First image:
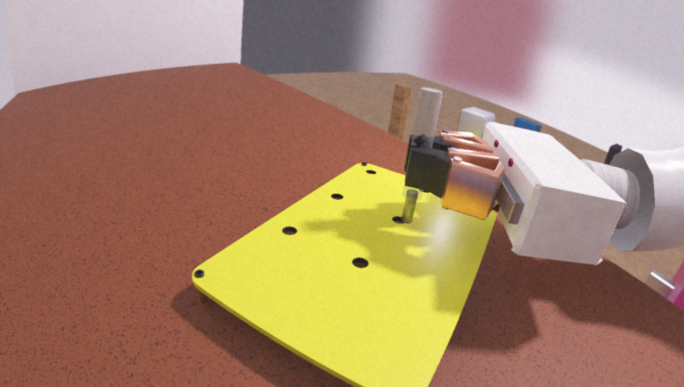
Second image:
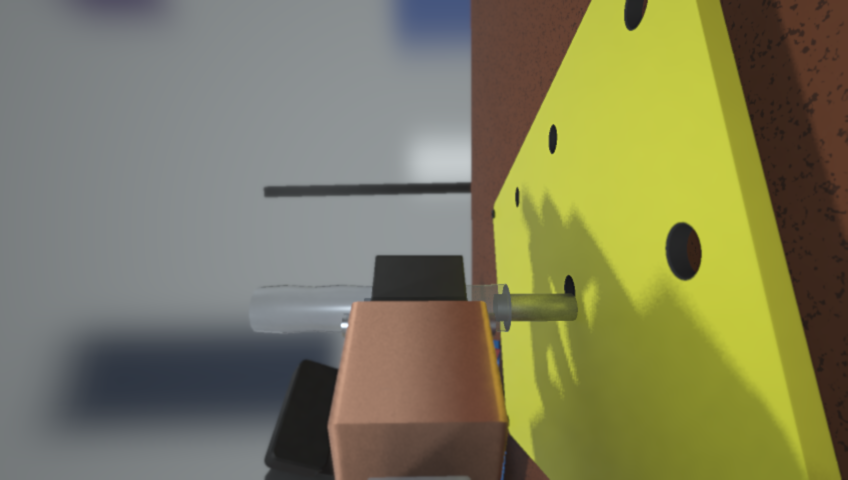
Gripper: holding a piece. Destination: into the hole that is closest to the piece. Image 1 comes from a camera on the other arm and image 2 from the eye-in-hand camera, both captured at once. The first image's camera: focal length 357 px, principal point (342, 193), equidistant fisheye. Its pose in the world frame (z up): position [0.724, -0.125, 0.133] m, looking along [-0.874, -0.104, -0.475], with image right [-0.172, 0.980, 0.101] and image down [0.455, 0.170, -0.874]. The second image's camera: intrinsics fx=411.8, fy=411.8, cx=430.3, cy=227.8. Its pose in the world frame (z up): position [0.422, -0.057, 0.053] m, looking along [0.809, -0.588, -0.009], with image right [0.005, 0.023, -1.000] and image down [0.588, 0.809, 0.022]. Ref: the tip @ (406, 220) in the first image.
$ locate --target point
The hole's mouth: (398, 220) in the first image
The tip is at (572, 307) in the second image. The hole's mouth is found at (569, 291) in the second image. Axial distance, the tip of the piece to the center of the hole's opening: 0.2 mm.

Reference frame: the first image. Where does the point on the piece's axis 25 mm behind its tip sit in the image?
(413, 186)
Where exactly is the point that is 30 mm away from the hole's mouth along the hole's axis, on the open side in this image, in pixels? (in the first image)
(407, 178)
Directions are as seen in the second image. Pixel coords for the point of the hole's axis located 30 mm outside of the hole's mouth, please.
(462, 293)
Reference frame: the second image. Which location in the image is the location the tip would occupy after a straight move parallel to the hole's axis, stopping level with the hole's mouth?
(573, 307)
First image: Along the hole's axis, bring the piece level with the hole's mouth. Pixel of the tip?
(406, 221)
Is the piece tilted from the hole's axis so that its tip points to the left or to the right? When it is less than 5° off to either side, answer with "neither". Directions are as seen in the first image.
neither
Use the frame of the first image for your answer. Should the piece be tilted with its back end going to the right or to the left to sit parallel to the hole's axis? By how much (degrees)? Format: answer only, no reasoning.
1° right
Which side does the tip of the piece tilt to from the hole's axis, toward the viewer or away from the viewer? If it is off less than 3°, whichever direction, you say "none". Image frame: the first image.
none
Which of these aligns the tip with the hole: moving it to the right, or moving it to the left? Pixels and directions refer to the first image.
Left
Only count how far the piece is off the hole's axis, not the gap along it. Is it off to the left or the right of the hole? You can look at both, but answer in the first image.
right
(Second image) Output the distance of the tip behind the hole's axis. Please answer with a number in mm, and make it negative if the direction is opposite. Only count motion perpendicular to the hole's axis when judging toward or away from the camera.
-2.3
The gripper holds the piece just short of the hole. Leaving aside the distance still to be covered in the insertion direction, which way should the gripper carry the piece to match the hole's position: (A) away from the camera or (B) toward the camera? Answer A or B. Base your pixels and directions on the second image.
A
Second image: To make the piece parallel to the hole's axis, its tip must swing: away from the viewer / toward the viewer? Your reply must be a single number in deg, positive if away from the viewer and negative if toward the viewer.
-1
